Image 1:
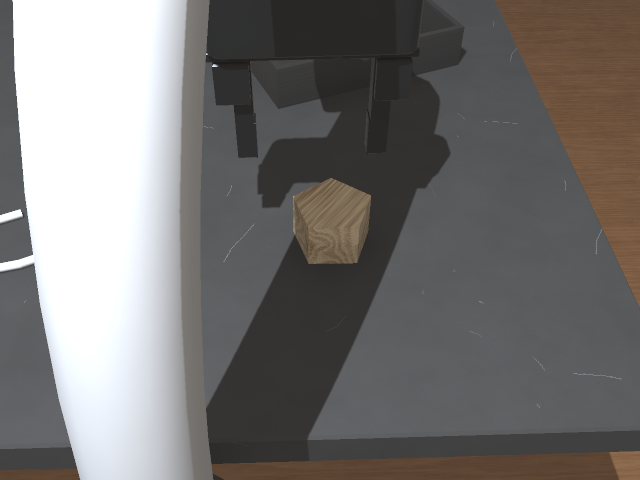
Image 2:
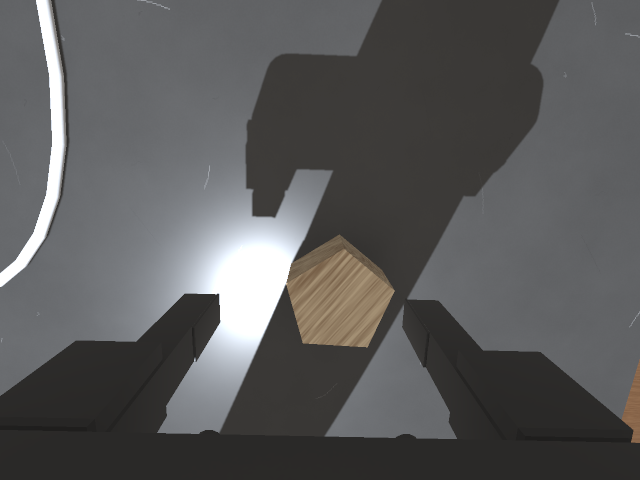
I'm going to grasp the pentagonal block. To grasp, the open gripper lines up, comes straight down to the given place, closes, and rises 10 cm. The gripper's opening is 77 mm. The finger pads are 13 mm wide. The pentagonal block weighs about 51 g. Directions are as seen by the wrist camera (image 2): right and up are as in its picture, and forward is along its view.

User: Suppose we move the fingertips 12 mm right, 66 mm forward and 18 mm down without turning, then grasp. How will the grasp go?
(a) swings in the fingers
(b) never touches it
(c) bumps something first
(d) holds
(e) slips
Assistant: d
